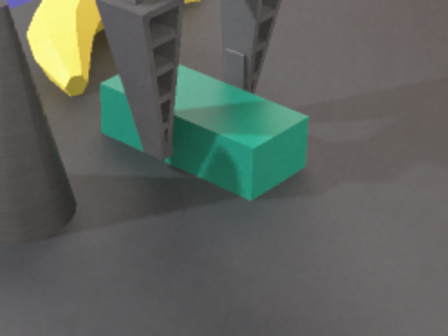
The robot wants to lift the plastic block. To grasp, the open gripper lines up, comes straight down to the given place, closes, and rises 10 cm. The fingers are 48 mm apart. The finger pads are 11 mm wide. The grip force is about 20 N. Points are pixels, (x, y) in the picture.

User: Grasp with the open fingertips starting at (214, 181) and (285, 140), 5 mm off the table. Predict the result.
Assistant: It's held firmly, and lifts cleanly.
